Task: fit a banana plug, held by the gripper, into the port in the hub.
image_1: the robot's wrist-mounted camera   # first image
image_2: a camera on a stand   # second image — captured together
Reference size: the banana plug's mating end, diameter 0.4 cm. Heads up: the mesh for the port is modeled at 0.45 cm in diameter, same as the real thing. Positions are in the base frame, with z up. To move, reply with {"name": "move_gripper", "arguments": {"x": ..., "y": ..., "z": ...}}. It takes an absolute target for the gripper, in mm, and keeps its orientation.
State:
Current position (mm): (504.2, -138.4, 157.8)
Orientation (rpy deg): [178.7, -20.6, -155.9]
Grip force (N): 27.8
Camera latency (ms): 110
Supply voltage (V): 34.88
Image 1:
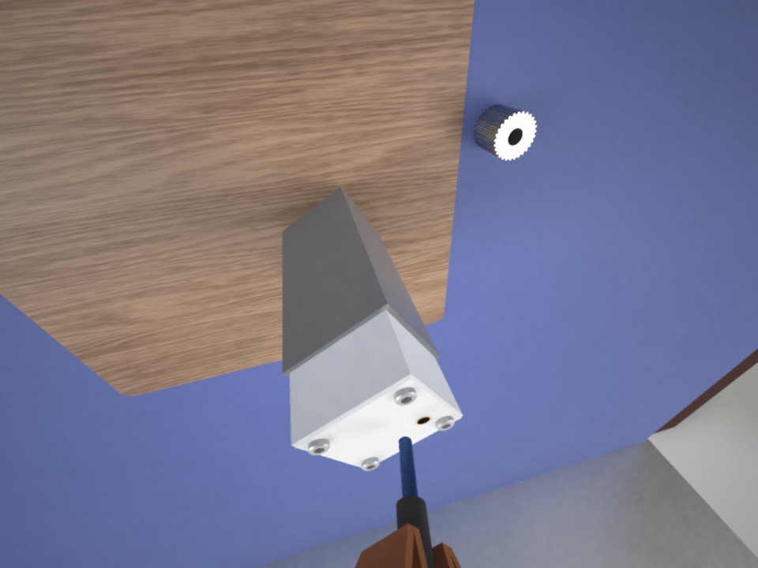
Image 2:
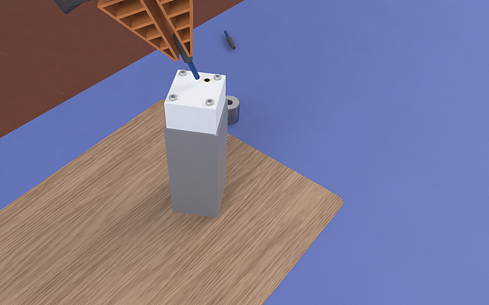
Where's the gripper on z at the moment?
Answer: 157.8
